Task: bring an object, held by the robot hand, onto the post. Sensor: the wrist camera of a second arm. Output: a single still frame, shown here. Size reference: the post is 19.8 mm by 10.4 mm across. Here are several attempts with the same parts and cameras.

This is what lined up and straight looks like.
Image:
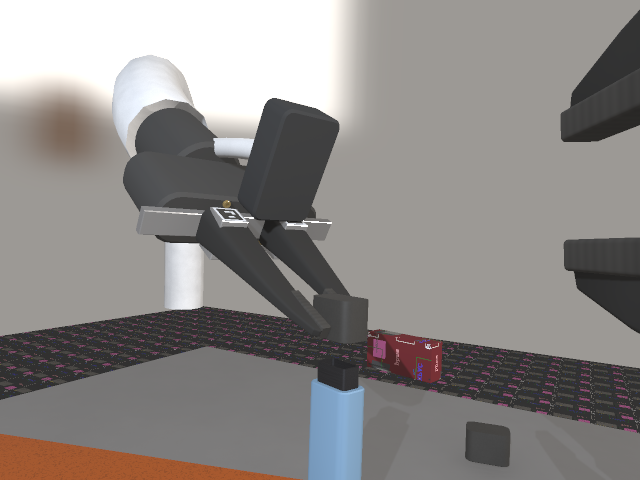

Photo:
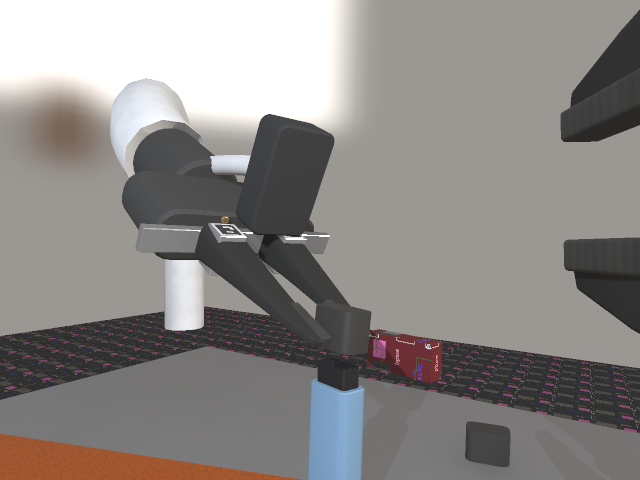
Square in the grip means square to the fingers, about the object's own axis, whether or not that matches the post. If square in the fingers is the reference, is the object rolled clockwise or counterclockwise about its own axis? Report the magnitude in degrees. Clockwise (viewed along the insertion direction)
0°
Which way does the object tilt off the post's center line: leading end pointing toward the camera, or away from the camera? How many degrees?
0°
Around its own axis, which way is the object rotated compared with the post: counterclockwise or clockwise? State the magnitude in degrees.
0°
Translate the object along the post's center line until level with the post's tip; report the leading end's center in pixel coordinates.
[338, 363]

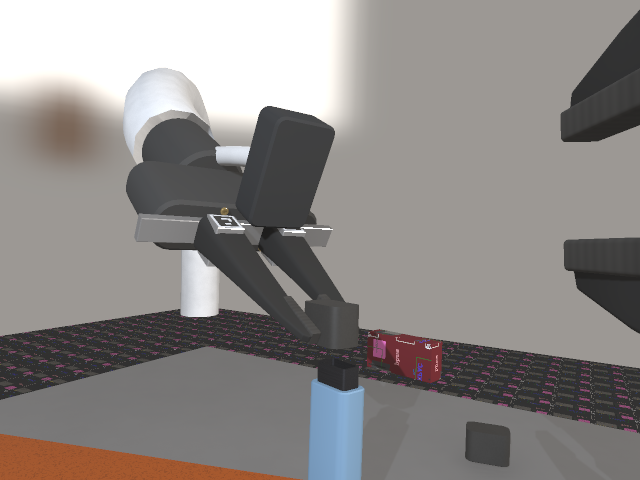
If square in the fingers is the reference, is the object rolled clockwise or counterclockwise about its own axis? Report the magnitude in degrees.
0°
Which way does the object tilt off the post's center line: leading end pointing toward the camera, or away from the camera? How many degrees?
toward, 1°
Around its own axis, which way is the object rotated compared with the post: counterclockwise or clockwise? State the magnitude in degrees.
clockwise, 3°
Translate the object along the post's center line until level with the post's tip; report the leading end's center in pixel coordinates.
[329, 363]
